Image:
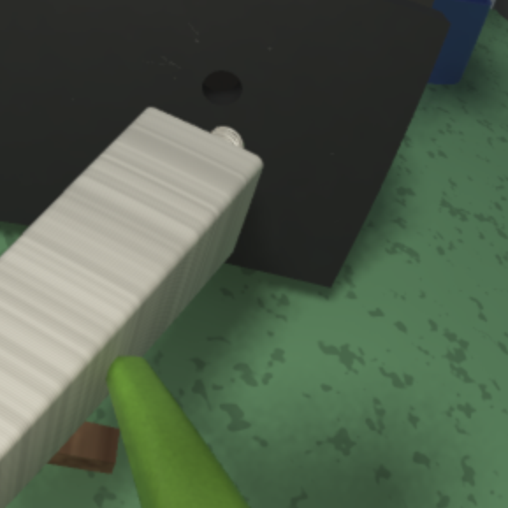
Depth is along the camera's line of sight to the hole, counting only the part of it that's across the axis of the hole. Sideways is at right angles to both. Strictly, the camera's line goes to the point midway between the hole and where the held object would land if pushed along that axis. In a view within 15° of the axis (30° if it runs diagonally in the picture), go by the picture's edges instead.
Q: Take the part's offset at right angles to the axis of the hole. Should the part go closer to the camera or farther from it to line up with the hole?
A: Closer

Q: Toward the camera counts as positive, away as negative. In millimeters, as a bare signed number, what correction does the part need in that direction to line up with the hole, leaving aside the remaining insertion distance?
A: 2.0

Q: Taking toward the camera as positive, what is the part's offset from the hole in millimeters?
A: -2.0 mm

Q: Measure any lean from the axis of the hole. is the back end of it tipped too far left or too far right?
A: left

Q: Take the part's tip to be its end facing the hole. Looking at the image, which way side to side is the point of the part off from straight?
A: Right
